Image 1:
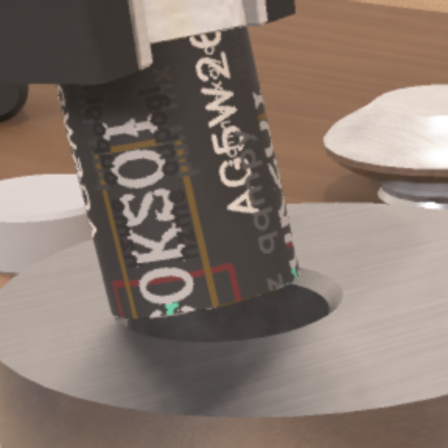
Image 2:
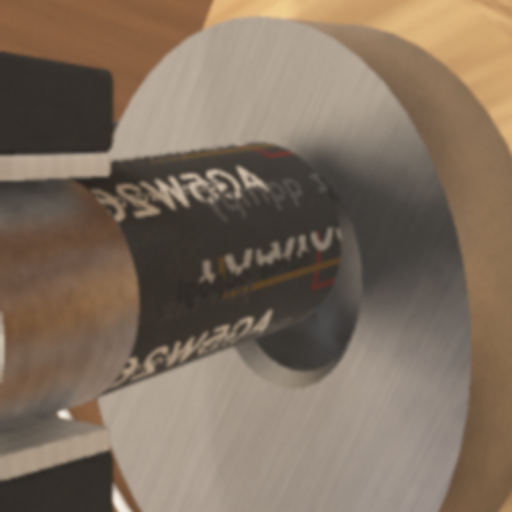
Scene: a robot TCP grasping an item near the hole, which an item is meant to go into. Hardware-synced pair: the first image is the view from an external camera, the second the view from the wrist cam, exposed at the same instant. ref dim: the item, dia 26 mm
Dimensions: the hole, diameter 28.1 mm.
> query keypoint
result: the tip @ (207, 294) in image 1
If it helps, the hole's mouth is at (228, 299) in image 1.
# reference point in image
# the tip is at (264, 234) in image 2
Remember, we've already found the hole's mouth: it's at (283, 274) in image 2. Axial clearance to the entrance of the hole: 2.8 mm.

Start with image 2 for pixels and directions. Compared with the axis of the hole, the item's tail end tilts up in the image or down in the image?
down
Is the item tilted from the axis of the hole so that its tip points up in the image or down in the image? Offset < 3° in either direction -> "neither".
up
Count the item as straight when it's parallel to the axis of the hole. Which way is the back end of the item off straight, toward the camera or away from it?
Toward the camera, by 11°.
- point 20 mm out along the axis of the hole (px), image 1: (216, 160)
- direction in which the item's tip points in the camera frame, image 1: [0.18, 0.95, 0.24]
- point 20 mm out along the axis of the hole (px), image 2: (150, 293)
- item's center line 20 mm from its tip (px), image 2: (150, 263)
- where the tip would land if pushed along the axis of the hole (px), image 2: (281, 233)
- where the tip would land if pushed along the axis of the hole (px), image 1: (208, 313)
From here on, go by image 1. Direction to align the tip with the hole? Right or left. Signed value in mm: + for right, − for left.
+2.8
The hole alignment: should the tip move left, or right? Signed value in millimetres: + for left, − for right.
-2.8
